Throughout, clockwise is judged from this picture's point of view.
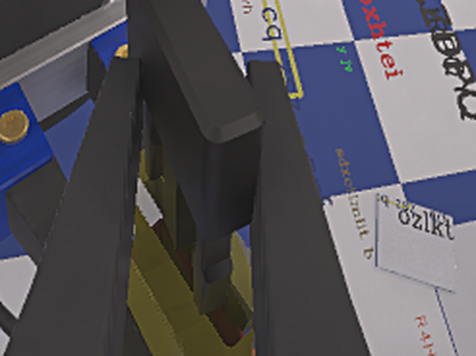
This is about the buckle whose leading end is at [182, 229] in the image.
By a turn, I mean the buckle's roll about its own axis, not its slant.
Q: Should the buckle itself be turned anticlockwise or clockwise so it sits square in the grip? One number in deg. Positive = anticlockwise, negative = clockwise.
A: -25

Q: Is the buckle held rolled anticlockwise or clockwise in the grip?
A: anticlockwise
